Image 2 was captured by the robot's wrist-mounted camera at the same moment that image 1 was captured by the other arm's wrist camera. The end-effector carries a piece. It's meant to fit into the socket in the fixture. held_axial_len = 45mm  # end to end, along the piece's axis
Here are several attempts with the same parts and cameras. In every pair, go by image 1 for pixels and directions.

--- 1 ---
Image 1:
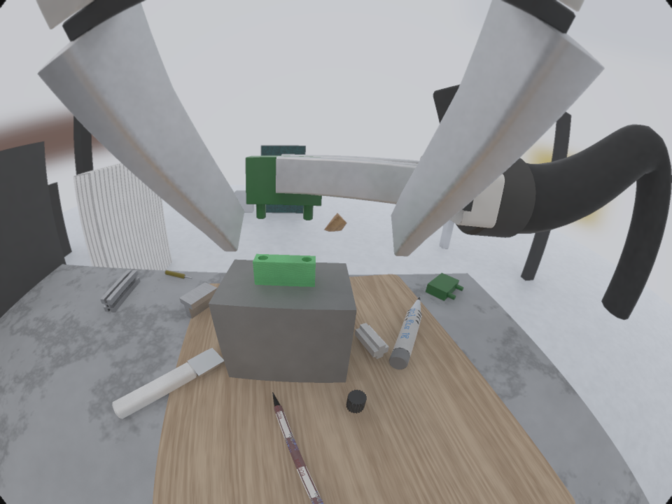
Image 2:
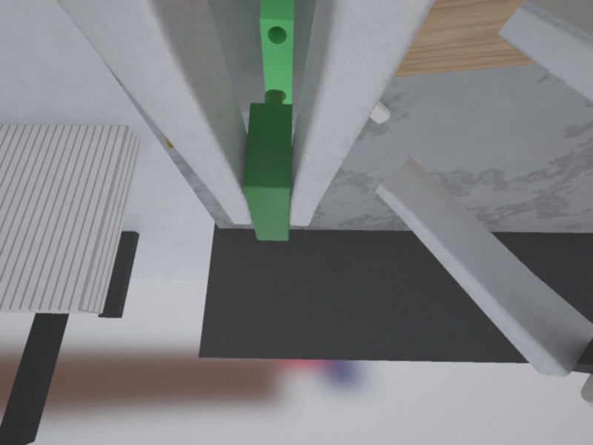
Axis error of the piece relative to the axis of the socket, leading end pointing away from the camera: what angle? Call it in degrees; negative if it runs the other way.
0

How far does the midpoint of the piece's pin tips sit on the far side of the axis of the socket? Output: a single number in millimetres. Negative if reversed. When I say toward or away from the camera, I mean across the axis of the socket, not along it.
0.0

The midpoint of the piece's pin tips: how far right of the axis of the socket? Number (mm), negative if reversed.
0.0

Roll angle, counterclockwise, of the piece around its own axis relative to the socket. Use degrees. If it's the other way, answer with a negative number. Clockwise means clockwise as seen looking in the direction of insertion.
0

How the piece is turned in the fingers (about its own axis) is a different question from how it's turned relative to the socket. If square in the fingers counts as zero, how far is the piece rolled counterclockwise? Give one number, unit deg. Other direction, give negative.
0
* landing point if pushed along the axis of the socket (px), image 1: (284, 258)

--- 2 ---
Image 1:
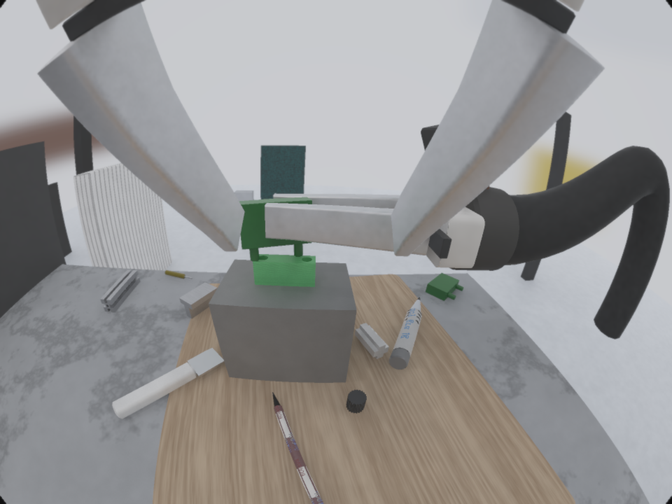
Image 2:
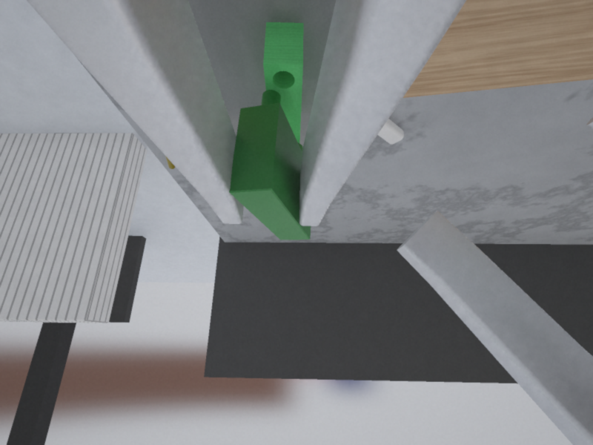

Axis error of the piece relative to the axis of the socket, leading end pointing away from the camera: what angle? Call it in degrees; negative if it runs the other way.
-3

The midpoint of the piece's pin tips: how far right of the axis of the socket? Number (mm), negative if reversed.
-6.0

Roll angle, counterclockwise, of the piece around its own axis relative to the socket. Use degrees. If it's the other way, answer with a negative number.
+16

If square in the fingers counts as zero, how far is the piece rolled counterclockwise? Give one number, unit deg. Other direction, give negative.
+17
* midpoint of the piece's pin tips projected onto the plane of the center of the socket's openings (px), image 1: (276, 258)

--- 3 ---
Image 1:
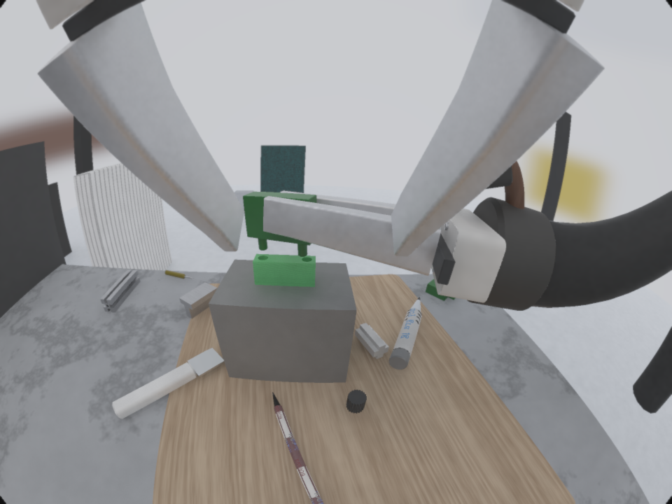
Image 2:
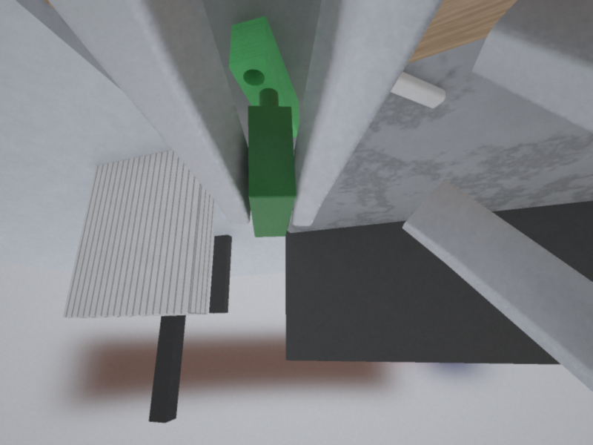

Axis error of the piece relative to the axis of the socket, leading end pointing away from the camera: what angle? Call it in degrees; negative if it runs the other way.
+1

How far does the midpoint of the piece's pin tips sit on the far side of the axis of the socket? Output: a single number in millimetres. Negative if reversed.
+1.5

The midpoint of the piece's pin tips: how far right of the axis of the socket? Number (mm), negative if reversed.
-1.7

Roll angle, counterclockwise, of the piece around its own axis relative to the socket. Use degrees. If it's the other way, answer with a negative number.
-21

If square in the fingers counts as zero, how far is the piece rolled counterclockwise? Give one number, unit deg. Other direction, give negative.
-4
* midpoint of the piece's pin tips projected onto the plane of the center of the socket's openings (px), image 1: (282, 257)
